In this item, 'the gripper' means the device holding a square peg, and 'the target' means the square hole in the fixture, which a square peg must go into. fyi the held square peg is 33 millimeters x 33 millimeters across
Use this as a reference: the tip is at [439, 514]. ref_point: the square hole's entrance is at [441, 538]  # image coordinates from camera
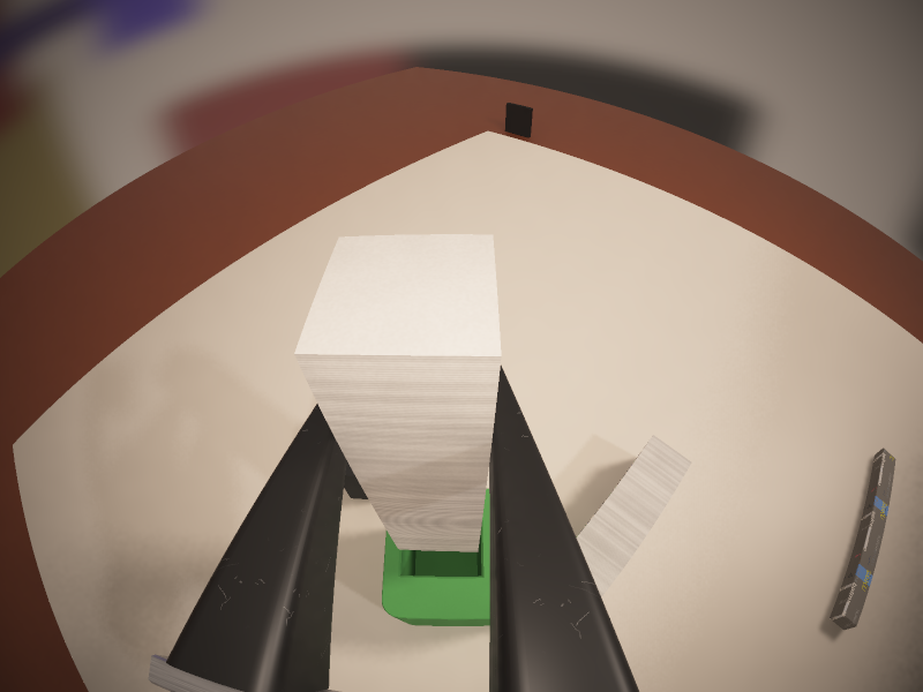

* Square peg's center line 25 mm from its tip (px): [435, 494]
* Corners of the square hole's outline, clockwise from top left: [404, 501], [480, 502], [481, 575], [400, 574]
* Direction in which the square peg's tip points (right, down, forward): [0.01, 0.66, 0.75]
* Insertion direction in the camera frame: [0.01, 0.66, 0.75]
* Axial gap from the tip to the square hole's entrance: 25 mm
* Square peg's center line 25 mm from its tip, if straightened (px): [435, 494]
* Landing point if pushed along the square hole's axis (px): [442, 530]
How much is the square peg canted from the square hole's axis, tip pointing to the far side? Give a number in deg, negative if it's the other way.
0
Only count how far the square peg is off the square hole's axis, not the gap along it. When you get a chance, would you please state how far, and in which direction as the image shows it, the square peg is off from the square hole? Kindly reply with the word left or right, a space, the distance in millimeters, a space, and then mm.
right 1 mm
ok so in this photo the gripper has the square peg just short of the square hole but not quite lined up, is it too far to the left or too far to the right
too far to the right
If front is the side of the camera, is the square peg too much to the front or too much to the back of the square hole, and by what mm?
Too much to the back, 4 mm.
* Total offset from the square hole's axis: 4 mm
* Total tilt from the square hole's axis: 0 degrees
